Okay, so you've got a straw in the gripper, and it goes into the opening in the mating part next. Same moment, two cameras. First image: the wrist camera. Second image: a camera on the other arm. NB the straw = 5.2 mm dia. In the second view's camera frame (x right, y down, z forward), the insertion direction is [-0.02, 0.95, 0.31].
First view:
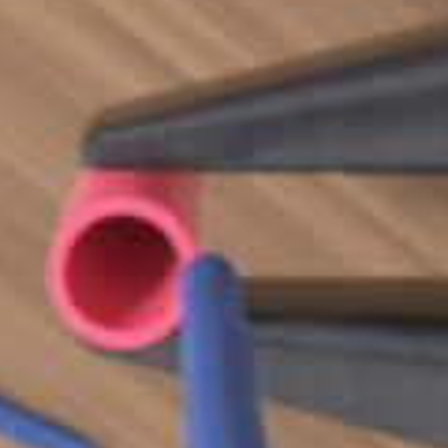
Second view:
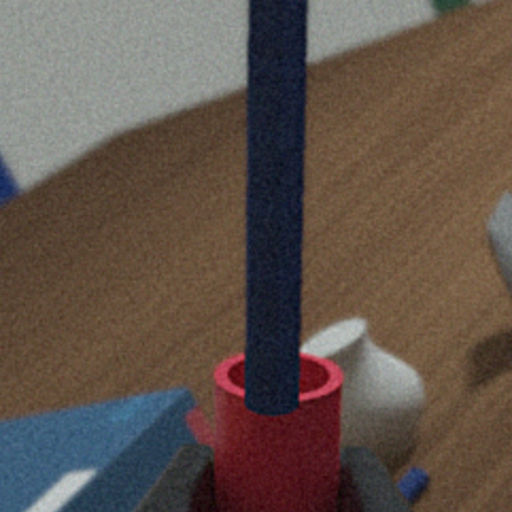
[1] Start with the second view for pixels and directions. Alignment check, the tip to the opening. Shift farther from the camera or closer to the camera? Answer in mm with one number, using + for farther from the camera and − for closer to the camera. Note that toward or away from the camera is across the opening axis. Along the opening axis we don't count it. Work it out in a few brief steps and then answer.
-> The second view: tip at (271, 403), opening at (278, 374)
The first view: tip at (208, 281), opening at (122, 272)
Let g be the gap along the axis, d the offset away from the second view's camera, and s the offset to the right in the second view
s ≈ -0.6 mm
In the second view it looks -2.7 mm out along the axis: 0.92 g + 0.4 d = -2.7
In the first view it looks 7.3 mm across the axis (right is positive): -0.98 d - 0.19 s = 7.3
Solving: g = 0.3 mm, d = -7.3 mm
So: +7.3
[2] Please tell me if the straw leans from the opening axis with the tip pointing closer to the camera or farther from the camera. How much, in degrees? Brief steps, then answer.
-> Tip at (271, 403)
30 mm back along its center line: (276, 89)
If it were straight, that would be at (278, 87)
The difference has a component of 2.4 px closer to the camera
At about 2.2 px/mm, that's 2.4 / 2.2 = 1.1 mm
Its rear end leans asin(1.1 / 30) = 2° that way, so its tip points farther from the camera
So: farther, 2°
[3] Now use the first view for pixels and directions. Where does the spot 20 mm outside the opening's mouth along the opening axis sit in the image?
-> (107, 345)
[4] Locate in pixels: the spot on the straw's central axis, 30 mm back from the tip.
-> (221, 404)
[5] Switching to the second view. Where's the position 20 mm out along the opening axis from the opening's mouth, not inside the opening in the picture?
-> (282, 179)
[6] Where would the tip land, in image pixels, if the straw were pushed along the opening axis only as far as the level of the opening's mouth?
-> (271, 405)
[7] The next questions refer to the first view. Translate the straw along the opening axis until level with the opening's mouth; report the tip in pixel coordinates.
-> (208, 280)
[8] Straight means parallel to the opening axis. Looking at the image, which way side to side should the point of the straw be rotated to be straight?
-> Right
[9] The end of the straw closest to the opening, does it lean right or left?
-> It leans left.
